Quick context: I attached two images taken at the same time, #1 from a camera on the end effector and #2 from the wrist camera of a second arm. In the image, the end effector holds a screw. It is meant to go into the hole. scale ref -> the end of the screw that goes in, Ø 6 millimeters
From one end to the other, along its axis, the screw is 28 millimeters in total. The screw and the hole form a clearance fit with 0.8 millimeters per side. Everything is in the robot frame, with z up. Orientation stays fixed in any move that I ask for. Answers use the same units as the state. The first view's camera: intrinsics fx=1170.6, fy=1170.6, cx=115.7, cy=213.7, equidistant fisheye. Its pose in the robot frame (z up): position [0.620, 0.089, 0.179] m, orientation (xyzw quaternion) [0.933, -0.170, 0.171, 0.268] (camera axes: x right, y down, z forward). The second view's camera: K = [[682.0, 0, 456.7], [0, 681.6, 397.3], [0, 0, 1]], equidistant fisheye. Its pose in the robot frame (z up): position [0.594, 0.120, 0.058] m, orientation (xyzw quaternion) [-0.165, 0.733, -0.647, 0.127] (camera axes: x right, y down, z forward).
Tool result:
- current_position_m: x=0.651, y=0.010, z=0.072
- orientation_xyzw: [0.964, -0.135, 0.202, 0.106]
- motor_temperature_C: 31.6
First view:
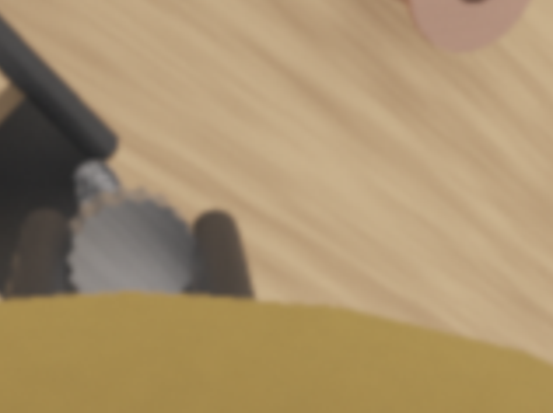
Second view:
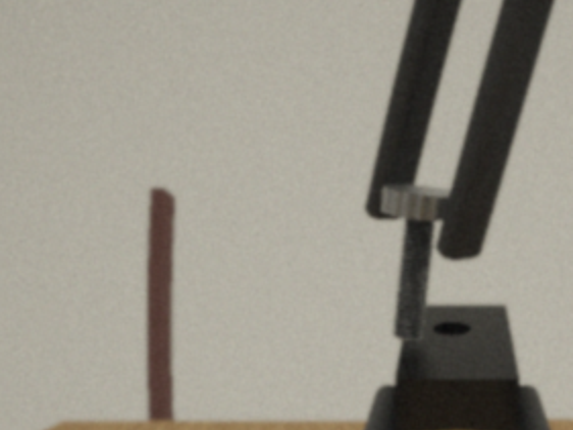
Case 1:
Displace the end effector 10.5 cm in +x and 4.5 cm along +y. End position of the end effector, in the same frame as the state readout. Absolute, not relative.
x=0.756, y=0.055, z=0.072

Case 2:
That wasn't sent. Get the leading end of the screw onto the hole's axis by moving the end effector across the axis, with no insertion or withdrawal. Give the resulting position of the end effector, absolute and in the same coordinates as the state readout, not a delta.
x=0.647, y=-0.001, z=0.075
